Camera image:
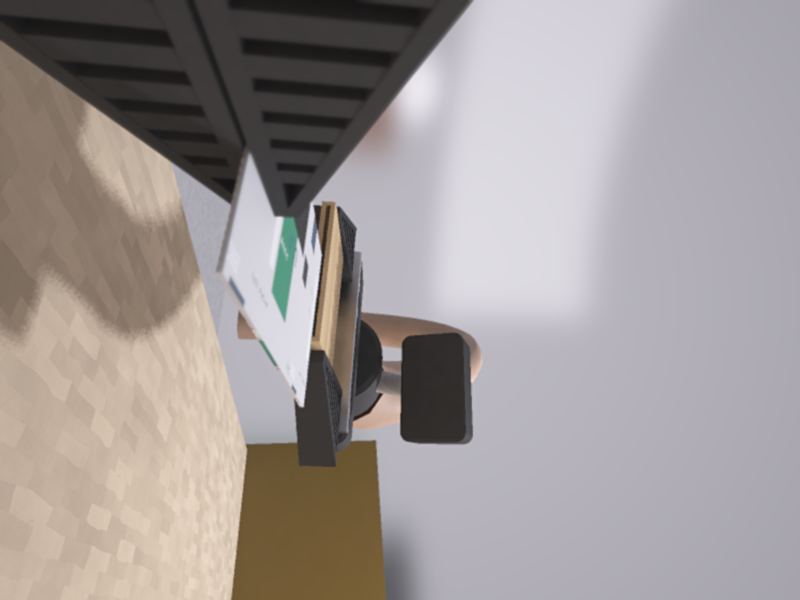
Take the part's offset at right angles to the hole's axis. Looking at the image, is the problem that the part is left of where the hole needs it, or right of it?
It's left of it.
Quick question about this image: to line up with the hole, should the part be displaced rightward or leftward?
It should be displaced rightward.
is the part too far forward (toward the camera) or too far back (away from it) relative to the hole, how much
too far forward, 24.2 mm
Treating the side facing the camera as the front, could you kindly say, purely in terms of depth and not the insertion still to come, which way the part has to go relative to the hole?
Toward the back
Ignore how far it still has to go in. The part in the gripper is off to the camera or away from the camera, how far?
To the camera, 24.2 mm.
